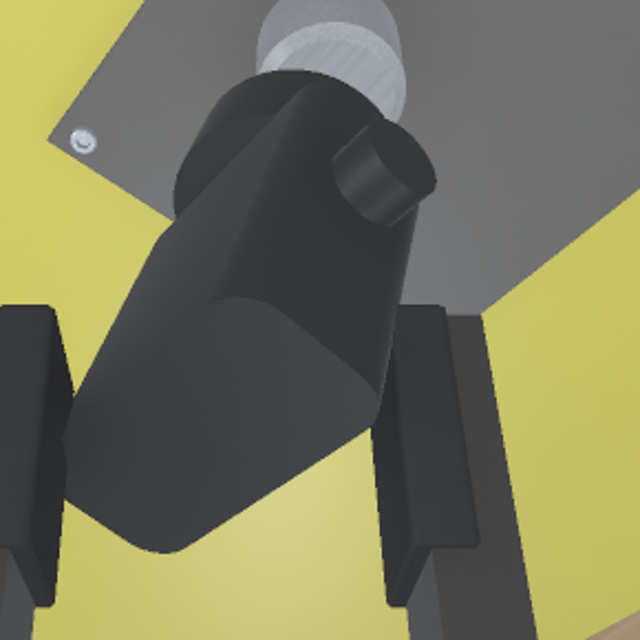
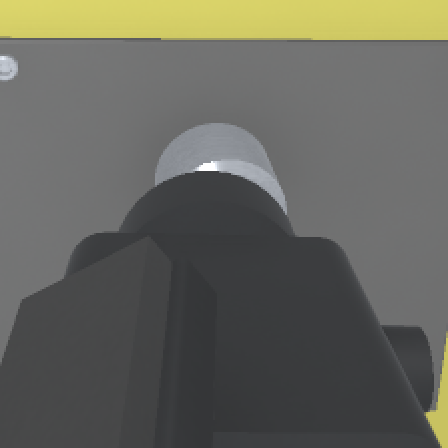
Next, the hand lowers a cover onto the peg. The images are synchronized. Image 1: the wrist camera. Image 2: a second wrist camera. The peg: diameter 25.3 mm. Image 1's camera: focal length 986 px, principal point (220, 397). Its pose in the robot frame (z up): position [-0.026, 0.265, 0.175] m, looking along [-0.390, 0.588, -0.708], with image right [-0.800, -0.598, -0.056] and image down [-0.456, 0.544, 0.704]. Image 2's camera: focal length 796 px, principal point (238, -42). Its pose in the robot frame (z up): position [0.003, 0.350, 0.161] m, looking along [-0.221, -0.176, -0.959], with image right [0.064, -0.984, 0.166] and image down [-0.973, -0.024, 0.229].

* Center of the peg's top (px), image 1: (330, 101)
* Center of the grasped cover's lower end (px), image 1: (298, 167)
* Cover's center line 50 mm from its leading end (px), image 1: (220, 372)
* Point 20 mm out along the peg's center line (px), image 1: (333, 166)
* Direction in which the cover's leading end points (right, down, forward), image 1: [0.25, -0.67, 0.70]
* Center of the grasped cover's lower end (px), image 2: (205, 260)
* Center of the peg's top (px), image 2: (226, 223)
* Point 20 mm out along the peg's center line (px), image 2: (243, 287)
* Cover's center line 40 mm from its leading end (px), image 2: (217, 399)
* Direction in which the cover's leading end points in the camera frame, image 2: [-0.08, -0.06, 1.00]
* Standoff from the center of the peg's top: 14.5 mm
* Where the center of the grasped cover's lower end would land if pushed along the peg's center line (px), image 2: (196, 216)
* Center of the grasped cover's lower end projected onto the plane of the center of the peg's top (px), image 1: (298, 120)
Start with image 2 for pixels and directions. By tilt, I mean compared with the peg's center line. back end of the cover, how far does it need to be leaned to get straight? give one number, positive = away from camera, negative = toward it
+11°
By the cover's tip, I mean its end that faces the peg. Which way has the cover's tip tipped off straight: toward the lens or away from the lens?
Away from the lens, by 11°.
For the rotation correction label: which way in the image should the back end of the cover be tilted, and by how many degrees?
Right, 3°
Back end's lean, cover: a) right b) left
b
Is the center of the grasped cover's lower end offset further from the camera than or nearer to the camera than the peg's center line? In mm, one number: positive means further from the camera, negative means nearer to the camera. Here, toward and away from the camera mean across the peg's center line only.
-3.4
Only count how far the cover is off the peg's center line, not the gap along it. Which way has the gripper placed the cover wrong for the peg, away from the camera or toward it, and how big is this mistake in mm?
Toward the camera, 3.4 mm.
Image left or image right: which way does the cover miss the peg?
Image left
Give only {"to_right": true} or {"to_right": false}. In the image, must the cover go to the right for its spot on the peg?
{"to_right": true}
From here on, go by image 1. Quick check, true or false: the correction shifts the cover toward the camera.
True
